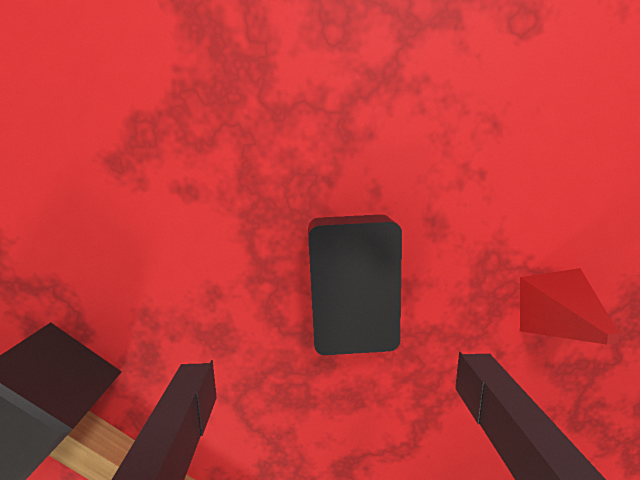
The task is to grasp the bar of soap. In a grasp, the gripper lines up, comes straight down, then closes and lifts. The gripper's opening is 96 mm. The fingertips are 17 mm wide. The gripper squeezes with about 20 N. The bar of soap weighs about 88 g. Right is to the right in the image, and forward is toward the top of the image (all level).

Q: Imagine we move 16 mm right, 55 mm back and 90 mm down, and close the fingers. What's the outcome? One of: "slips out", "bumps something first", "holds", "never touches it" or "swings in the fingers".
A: never touches it

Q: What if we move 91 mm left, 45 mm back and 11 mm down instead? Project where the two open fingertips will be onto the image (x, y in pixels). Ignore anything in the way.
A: [23, 454] and [240, 445]

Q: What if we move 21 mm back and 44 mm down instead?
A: [240, 359] and [417, 353]

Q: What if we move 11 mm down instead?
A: [221, 362] and [446, 354]
